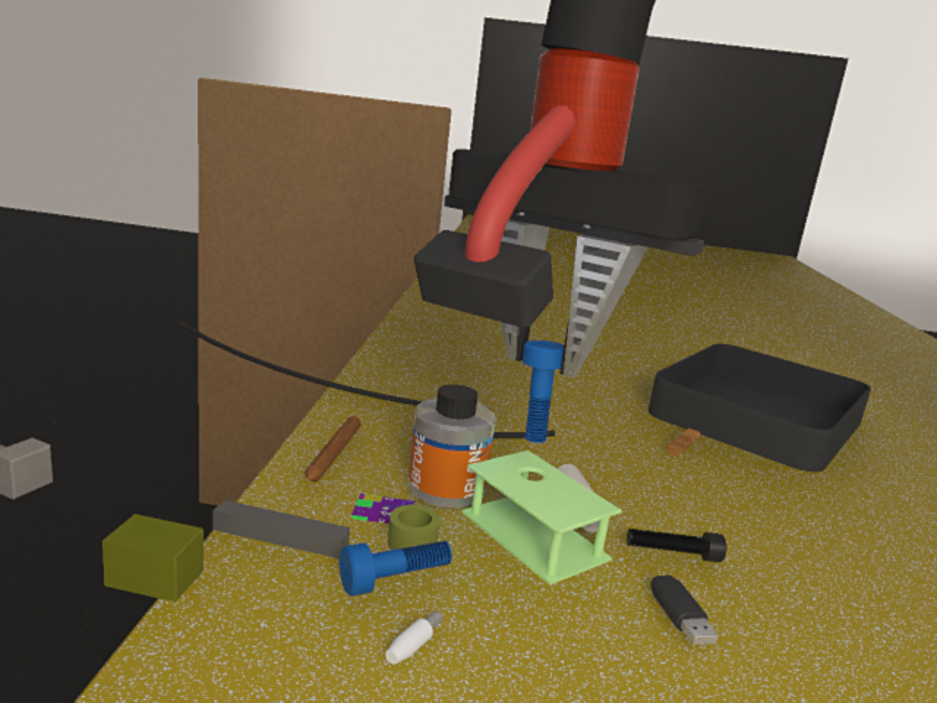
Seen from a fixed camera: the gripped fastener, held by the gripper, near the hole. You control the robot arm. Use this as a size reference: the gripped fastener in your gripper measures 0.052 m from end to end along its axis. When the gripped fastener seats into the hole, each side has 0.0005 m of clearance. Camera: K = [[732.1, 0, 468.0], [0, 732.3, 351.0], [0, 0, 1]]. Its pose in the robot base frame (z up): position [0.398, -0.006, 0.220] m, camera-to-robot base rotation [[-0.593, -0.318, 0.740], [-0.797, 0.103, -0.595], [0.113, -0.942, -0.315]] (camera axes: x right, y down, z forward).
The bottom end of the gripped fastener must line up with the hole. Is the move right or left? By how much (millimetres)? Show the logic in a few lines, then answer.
Leading end at (535, 439), hole at (532, 473)
Gap along the axis ≈ 25.8 mm
Pushed straight in, it lands at (528, 482)
Its miss has a component of 2.2 px left
Scale that way ≈ 1.83 px/mm
Offset = 2.2 / 1.83 = 1.2 mm
Answer: right, 1.2 mm
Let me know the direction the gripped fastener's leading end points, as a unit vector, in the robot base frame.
[-0.10, 0.04, -0.99]
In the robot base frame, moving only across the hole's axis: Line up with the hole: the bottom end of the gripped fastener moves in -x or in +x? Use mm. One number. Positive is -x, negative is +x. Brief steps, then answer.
Move right ≈ 1.2 mm, along [-0.71, -0.70, 0.00]
Move away from the camera ≈ 10.5 mm, along [0.70, -0.71, 0.00]
x: 1.2 × -0.71 + 10.5 × 0.7 = 6.5 mm
Answer: -6.5
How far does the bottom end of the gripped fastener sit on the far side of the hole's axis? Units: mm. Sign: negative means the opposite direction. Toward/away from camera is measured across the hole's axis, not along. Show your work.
Leading end at (535, 439), hole at (532, 473)
Gap along the axis ≈ 25.8 mm
Pushed straight in, it lands at (528, 482)
Its miss has a component of 8.9 px toward the camera
Scale that way ≈ 0.84 px/mm
Offset = 8.9 / 0.84 = 10.6 mm
Answer: -10.6
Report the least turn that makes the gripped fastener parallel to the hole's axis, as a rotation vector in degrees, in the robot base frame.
[-2, -5, 0]
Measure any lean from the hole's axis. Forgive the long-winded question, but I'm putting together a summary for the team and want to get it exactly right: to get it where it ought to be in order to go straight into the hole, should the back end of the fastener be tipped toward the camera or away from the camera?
Toward
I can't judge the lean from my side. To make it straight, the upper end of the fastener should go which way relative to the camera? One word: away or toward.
toward
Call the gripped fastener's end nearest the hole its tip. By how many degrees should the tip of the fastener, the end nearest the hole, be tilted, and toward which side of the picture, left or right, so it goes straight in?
2° to the left
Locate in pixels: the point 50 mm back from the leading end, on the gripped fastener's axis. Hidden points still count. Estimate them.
(545, 348)
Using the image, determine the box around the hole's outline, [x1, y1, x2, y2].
[520, 468, 543, 479]
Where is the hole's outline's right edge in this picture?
(544, 476)
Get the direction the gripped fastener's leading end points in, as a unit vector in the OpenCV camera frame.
[-0.09, 0.97, 0.22]
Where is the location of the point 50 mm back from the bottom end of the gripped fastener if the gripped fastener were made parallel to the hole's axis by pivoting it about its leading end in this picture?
(549, 351)
